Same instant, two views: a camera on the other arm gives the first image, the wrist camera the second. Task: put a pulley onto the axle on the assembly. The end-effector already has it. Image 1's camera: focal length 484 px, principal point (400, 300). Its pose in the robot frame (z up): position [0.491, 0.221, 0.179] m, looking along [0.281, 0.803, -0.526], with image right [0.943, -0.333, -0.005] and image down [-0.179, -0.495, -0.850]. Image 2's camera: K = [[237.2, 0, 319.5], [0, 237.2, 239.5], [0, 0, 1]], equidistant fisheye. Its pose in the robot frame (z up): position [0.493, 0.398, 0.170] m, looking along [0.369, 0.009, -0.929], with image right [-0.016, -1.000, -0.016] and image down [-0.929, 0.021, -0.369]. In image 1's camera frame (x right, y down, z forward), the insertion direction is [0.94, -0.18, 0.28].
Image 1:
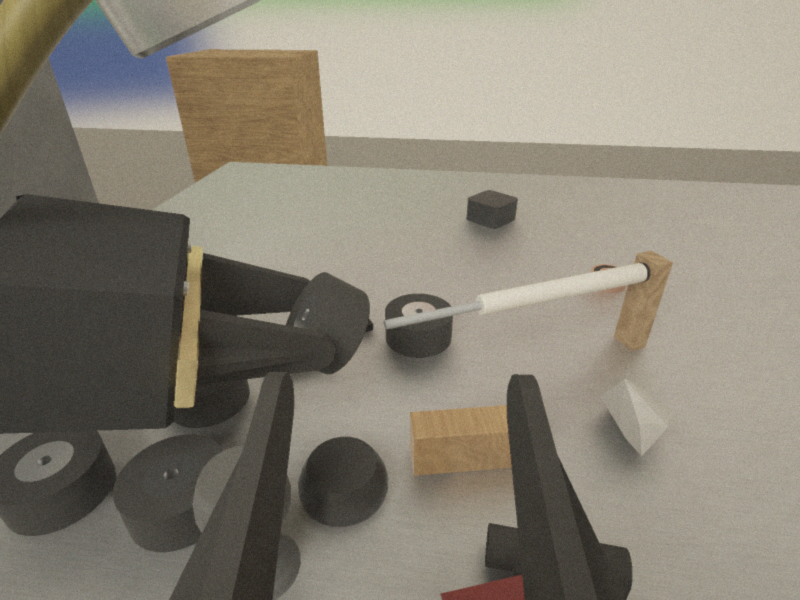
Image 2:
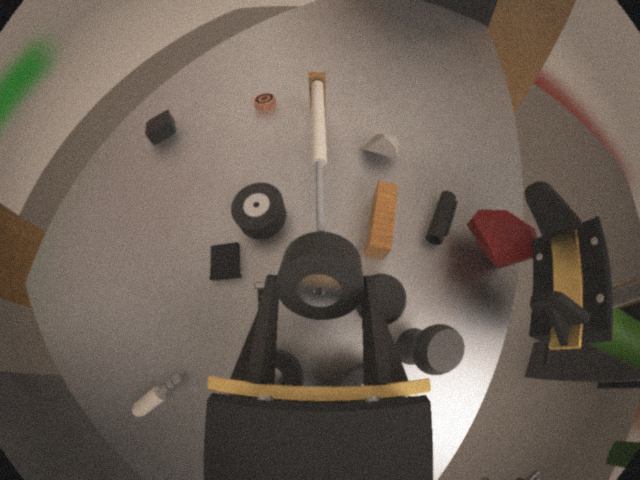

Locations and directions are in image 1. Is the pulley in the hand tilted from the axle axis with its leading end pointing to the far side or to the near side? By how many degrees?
20° to the far side
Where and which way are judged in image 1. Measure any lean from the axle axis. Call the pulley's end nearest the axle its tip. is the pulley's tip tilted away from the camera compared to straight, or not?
yes
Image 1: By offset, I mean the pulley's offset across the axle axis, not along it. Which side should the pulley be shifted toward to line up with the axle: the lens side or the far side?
the far side
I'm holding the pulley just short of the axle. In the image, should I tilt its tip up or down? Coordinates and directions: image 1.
Up
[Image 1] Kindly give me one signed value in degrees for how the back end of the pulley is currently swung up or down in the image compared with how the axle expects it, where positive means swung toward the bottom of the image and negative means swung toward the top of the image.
-32°
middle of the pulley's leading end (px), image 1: (344, 332)
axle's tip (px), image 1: (385, 324)
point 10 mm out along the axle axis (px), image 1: (364, 329)
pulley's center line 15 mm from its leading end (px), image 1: (315, 319)
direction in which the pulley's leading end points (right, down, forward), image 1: [0.78, 0.41, 0.48]
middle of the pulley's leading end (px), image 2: (322, 265)
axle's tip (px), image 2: (320, 231)
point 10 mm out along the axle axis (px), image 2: (320, 248)
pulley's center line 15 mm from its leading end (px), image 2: (320, 284)
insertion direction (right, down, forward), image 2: [-0.02, -0.93, 0.37]
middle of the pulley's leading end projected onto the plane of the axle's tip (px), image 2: (321, 230)
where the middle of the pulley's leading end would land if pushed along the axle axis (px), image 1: (385, 323)
